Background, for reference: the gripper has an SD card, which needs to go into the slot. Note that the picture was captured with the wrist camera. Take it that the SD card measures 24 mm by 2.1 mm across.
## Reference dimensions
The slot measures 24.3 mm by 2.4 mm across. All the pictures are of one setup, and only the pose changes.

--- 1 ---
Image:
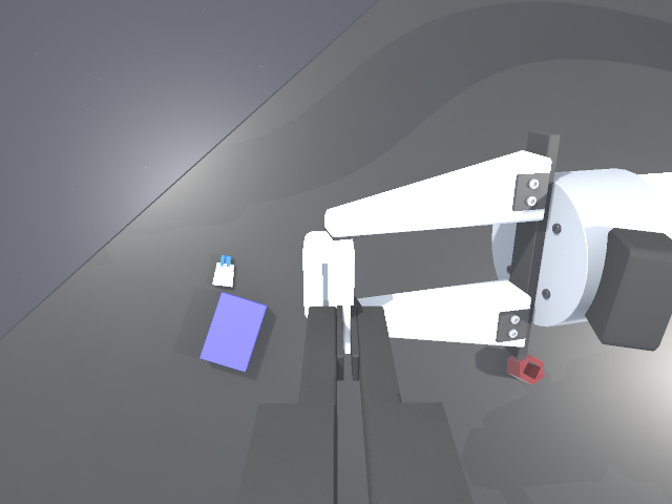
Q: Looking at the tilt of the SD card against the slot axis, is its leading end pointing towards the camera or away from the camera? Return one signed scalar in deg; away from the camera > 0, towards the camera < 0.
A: +0.1

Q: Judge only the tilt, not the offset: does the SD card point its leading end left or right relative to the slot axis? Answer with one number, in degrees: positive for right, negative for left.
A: -2.9

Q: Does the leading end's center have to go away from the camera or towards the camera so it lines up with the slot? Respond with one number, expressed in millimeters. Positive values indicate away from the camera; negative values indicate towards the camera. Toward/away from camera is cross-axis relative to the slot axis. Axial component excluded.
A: 0

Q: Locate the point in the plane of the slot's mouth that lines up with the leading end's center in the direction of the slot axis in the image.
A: (341, 289)

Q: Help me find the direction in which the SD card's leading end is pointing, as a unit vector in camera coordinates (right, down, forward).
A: [-0.06, -0.36, 0.93]

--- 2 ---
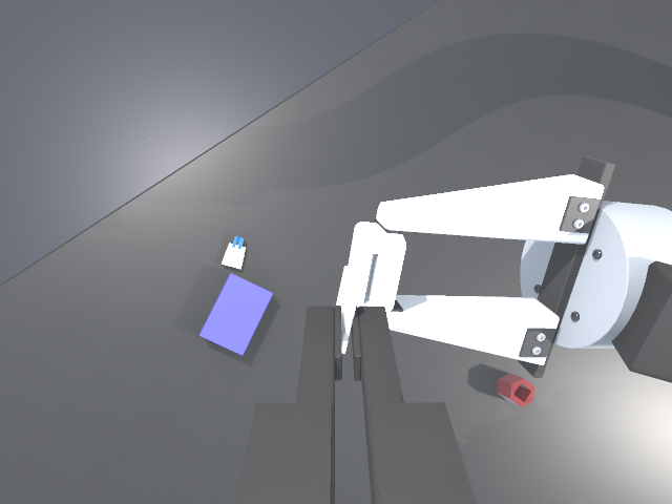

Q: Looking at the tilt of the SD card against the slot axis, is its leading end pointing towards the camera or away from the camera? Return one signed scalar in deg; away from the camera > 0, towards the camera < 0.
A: -1.0

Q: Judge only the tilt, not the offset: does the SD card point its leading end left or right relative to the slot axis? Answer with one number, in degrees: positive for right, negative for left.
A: -4.2

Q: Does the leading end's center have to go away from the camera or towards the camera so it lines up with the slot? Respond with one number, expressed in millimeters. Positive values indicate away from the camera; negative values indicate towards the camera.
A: -2

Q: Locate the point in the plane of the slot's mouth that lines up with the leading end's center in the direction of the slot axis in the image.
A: (341, 286)

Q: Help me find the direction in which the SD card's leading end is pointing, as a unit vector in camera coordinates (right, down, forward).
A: [-0.08, -0.36, 0.93]

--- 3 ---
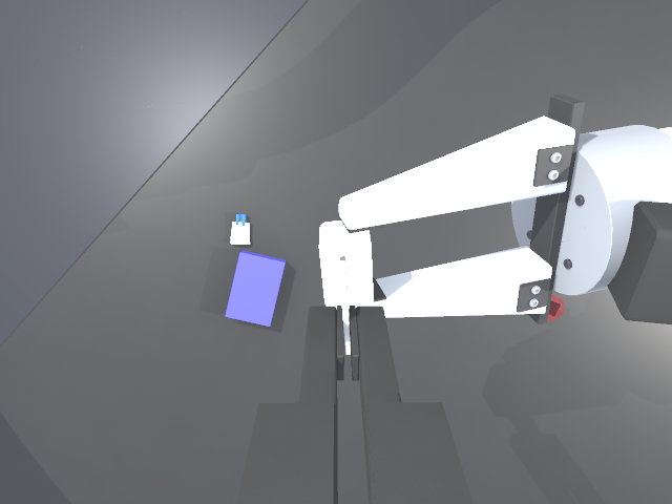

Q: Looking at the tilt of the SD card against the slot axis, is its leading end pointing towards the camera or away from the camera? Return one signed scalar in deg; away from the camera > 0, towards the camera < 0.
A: 0.0

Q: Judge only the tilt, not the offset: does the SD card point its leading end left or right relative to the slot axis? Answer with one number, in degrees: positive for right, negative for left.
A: 0.0

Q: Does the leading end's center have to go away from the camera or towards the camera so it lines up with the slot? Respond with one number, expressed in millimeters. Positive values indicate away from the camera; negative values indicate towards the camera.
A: 0

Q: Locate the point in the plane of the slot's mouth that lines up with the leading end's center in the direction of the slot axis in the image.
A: (344, 280)

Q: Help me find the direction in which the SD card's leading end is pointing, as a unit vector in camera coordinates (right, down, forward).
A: [-0.01, -0.51, 0.86]

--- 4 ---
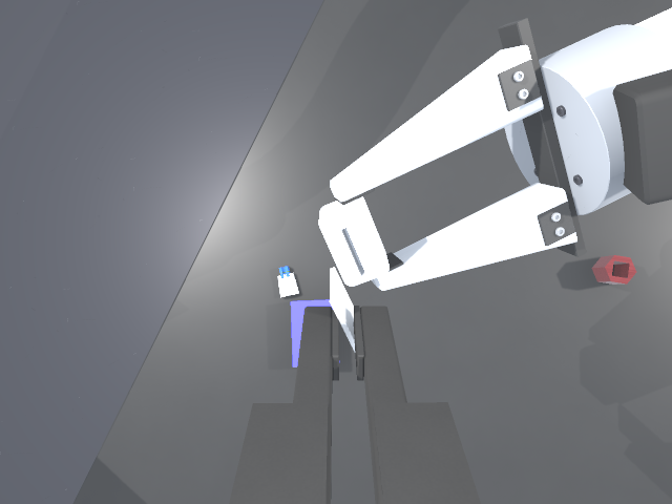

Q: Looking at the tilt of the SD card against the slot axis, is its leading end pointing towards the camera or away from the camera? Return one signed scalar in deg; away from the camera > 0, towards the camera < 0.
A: 0.0

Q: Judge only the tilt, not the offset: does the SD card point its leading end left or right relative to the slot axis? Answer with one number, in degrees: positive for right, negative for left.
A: 0.0

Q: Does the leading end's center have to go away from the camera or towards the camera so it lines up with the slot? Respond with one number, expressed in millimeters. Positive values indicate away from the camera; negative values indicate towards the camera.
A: -13

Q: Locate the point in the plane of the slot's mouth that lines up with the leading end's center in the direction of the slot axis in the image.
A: (343, 279)

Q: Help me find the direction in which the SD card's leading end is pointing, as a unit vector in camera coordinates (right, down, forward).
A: [0.00, -0.36, 0.93]
